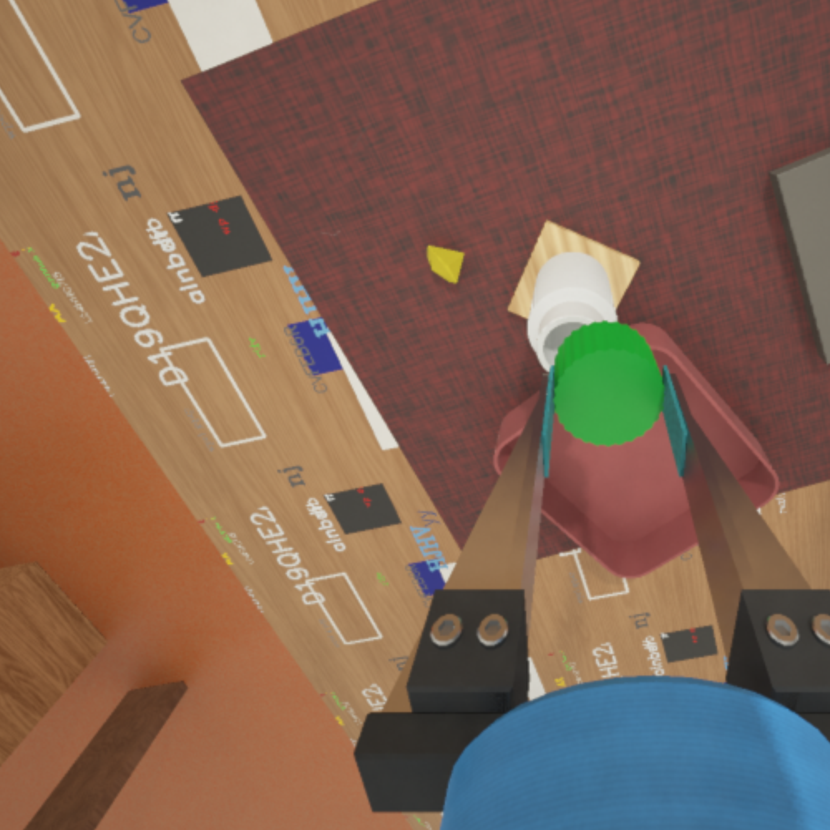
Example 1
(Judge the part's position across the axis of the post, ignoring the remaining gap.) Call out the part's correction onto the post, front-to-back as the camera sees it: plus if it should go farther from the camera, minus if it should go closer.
+6.9 mm
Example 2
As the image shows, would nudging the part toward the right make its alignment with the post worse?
Yes
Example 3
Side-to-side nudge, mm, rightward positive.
-12.9 mm
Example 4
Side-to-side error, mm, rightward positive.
12.9 mm
